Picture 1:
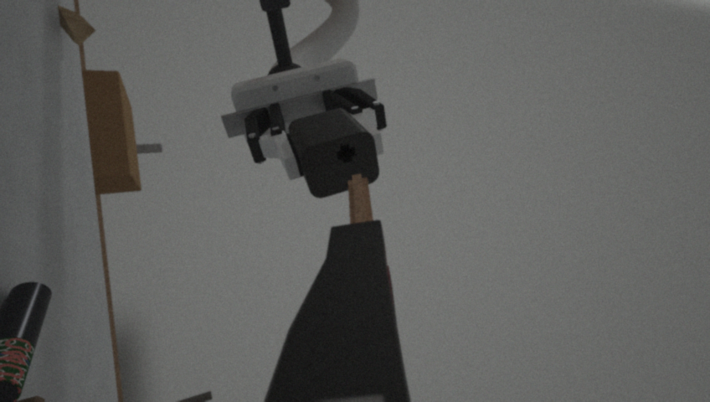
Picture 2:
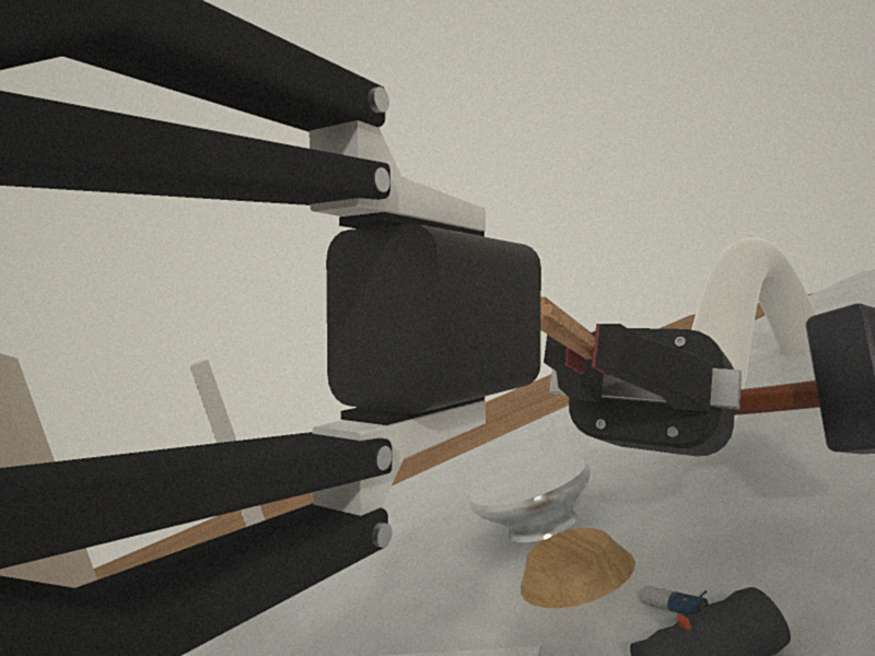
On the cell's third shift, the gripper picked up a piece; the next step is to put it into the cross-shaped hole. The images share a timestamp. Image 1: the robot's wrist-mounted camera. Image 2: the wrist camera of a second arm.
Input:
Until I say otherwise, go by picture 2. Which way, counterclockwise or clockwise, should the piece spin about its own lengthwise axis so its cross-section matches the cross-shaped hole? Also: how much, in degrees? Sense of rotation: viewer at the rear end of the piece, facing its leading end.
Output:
Clockwise, 1°
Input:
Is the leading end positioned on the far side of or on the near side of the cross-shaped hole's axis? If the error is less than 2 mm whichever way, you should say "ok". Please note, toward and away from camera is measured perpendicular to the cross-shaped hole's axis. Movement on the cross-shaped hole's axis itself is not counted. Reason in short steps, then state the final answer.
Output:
Picture 2: leading end at (537, 309), cross-shaped hole at (512, 303)
Picture 1: leading end at (358, 182), cross-shaped hole at (346, 154)
Let g be the gap along the axis, d the offset away from picture 2's camera, and s the offset downward in picture 2
s ≈ 2.0 mm
In picture 2 it looks 7.7 mm out along the axis: 0.45 g - 0.89 d + 0.01 s = 7.7
In picture 1 it looks 13.3 mm out along the axis: 0.43 g + 0.83 d - 0.36 s = 13.3
Solving: g = 24.9 mm, d = 4.0 mm
Answer: Far side
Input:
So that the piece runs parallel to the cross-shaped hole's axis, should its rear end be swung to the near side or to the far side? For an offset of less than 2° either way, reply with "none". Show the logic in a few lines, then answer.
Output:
Leading end at (537, 309)
50 mm back along its center line: (583, 342)
If it were straight, that would be at (592, 309)
The difference has a component of 7.8 px to the far side
At about 2.55 px/mm, that's 7.8 / 2.55 = 3.1 mm
Its rear end leans asin(3.1 / 50) = 4° that way, so its leading end points to the near side
Answer: Near side
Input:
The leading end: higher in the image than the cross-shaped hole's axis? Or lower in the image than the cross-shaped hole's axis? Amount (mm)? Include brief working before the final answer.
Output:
Leading end at (537, 309), cross-shaped hole at (512, 303)
Gap along the axis ≈ 25.1 mm
Pushed straight in, it lands at (499, 310)
Its miss has a component of 7.2 px toward the bottom of the picture
Scale that way ≈ 3.61 px/mm
Offset = 7.2 / 3.61 = 2.0 mm
Answer: Lower, 2.0 mm
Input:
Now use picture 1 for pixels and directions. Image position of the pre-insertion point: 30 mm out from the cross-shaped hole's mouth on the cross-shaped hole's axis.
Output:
(364, 177)
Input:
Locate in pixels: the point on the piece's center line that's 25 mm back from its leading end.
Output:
(361, 214)
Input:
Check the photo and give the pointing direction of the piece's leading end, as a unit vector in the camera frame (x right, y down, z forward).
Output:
[-0.05, -0.56, 0.83]
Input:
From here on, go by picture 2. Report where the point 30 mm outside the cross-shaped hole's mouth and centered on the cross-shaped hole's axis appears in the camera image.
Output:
(555, 303)
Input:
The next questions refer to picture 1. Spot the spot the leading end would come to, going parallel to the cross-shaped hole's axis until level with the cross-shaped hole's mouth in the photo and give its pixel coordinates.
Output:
(344, 162)
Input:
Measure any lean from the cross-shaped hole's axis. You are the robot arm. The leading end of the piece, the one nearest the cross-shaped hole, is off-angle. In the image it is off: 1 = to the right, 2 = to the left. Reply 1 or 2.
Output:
1
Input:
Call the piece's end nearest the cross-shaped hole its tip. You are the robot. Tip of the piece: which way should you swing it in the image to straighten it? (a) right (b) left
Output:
b
